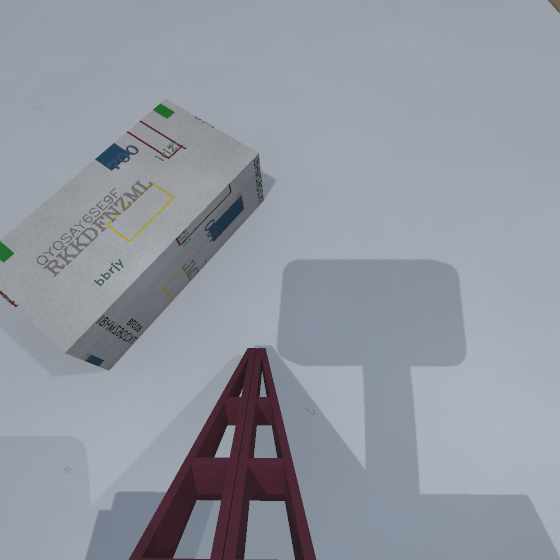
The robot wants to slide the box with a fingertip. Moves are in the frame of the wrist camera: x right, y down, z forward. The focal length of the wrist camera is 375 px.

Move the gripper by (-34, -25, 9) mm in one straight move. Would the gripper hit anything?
Yes

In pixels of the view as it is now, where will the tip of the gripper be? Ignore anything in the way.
(155, 275)
